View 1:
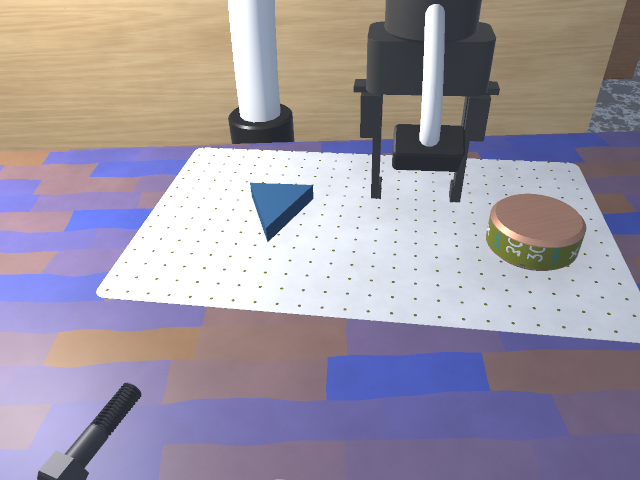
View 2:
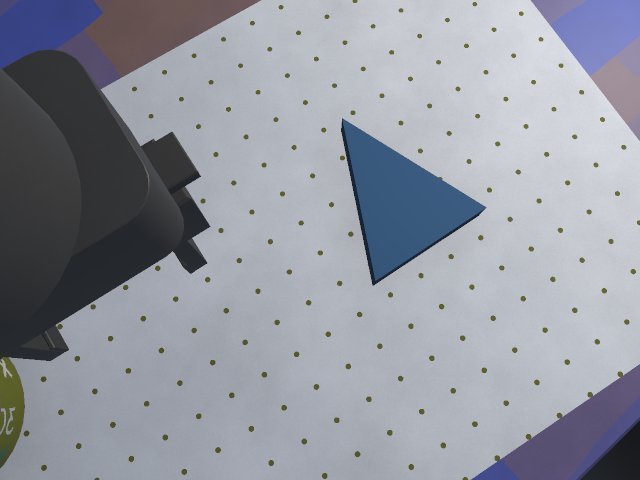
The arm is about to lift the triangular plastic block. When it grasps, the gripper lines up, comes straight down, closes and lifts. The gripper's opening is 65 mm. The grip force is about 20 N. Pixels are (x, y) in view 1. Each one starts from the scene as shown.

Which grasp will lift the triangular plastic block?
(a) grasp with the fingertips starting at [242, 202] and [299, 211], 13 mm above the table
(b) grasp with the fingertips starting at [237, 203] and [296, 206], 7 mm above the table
(a)

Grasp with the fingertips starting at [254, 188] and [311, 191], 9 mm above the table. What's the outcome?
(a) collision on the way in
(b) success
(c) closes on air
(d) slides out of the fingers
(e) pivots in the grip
a

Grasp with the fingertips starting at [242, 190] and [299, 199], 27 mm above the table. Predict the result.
The fingers miss it, and close on air.

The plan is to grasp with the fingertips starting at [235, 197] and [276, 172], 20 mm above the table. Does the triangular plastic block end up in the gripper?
No.
